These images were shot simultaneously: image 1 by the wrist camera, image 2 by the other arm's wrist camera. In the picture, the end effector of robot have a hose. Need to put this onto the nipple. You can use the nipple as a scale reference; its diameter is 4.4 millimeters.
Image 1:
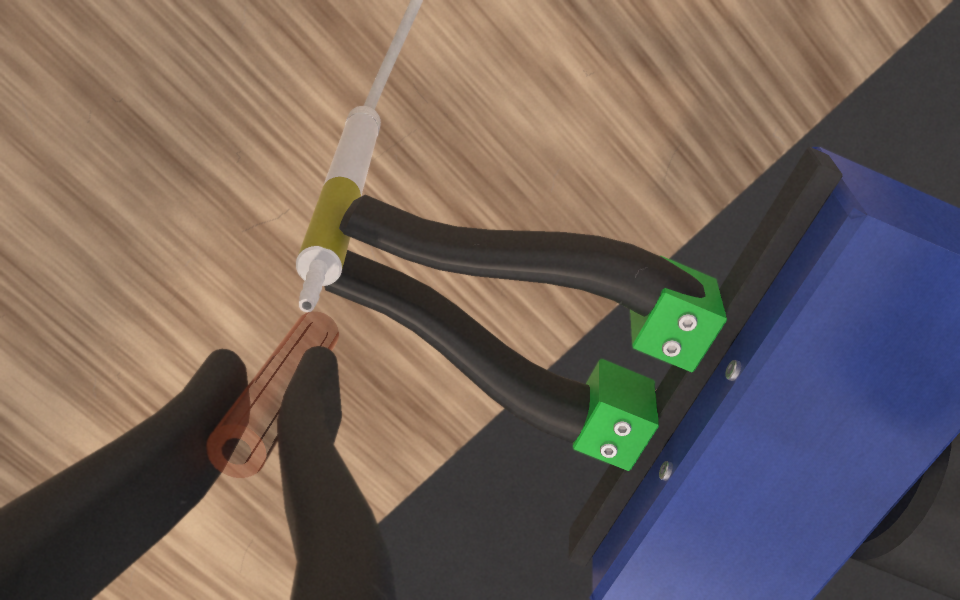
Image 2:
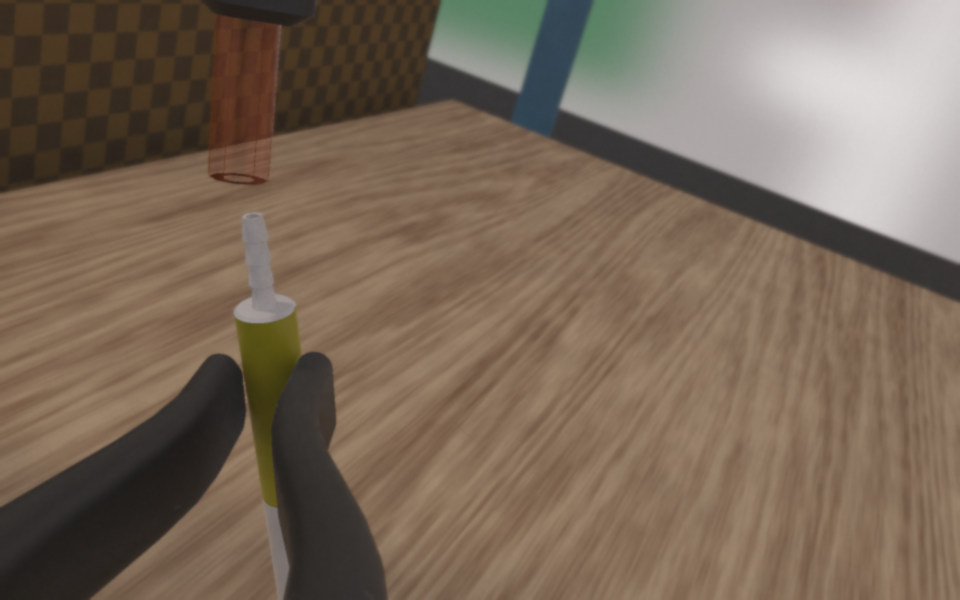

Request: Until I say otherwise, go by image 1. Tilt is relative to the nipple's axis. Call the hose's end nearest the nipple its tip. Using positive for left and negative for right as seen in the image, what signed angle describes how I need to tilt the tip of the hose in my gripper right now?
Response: 8°

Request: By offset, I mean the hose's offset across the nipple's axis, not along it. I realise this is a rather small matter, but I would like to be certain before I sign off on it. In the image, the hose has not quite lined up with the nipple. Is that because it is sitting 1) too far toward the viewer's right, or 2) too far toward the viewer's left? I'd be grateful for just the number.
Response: 1

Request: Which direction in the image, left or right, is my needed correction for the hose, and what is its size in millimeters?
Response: Left, 3.7 mm

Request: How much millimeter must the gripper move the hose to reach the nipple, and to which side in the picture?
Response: 3.7 mm to the left

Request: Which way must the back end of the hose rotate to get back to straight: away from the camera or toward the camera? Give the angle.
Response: Away from the camera, 10°

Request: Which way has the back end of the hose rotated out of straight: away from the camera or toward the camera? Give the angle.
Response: Toward the camera, 10°
